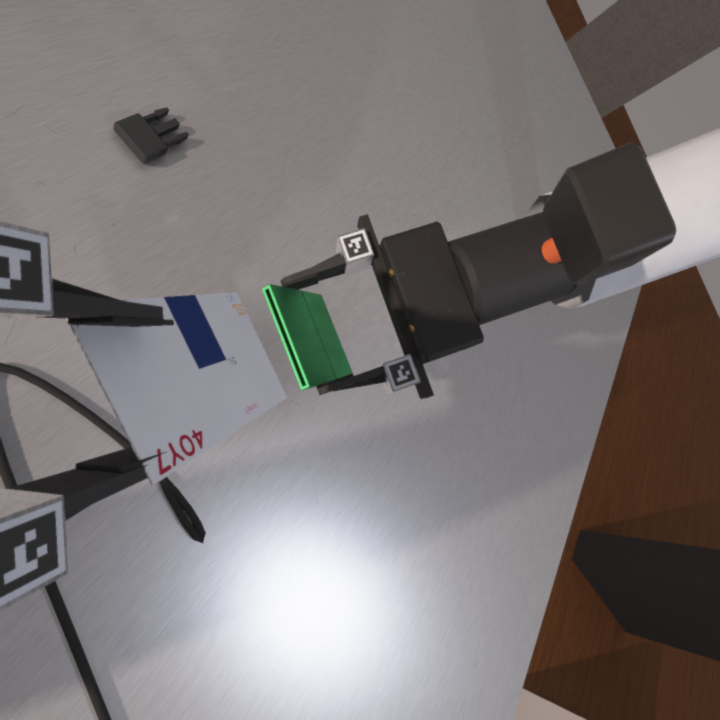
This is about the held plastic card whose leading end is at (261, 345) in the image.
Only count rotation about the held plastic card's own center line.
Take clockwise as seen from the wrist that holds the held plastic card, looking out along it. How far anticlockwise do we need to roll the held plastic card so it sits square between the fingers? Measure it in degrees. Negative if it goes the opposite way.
-22
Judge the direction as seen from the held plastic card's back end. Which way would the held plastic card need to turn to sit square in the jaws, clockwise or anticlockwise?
Clockwise
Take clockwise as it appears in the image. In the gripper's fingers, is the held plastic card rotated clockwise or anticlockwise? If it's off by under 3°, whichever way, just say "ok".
Anticlockwise
